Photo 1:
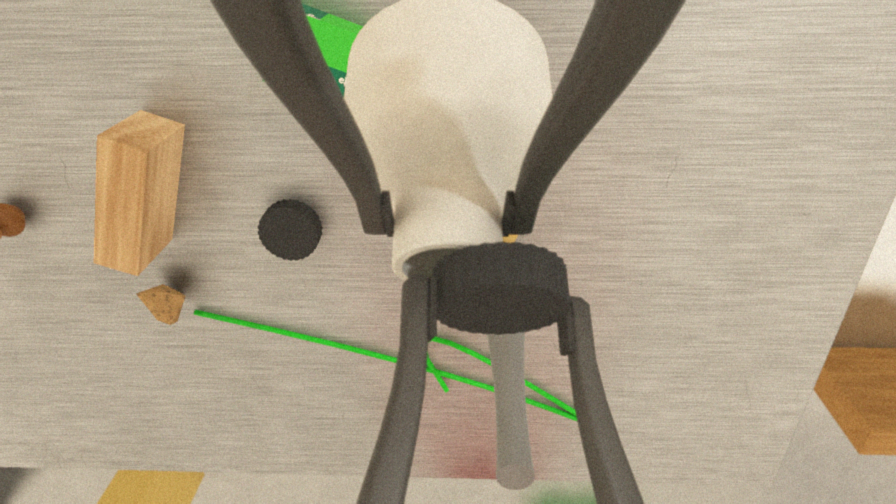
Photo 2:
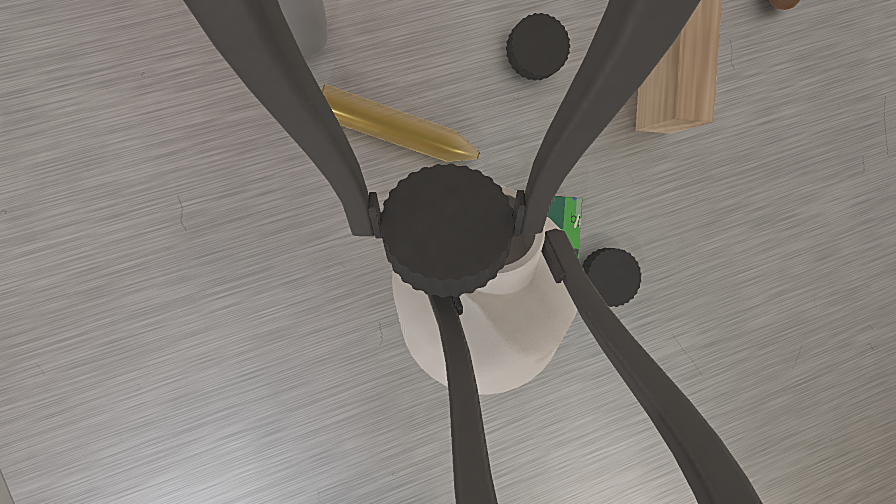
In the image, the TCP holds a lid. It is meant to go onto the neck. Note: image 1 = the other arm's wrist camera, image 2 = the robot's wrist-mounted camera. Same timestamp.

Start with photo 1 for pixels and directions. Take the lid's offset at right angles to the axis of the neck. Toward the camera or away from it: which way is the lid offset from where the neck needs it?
Away
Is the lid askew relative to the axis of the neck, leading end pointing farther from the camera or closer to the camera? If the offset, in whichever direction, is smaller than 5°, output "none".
none
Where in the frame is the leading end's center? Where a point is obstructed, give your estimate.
(498, 273)
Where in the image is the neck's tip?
(447, 269)
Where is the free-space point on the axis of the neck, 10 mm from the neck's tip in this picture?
(447, 303)
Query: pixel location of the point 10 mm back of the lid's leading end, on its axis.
(500, 306)
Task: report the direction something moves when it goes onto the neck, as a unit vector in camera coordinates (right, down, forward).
[0.00, -0.89, 0.46]
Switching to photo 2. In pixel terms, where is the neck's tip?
(492, 227)
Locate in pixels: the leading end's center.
(447, 238)
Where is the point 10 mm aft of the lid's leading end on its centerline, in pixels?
(447, 221)
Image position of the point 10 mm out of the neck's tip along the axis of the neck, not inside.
(495, 210)
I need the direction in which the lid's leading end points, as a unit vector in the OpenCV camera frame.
[0.01, 0.45, 0.89]
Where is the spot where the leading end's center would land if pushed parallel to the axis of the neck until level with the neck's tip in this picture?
(447, 240)
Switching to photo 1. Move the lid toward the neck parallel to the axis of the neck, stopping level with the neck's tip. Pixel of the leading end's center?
(498, 270)
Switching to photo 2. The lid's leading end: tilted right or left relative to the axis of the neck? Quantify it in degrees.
0.0°
